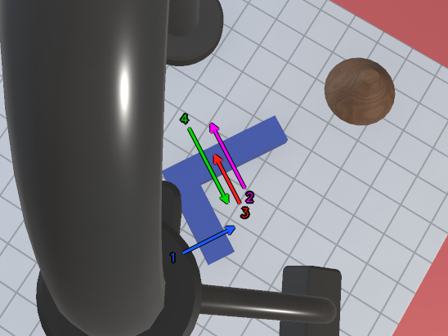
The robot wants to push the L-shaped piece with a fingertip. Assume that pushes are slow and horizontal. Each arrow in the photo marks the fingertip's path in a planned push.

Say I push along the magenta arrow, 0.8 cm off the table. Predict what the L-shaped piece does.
It slides, and turns counterclockwise by about 40° (seen from above).
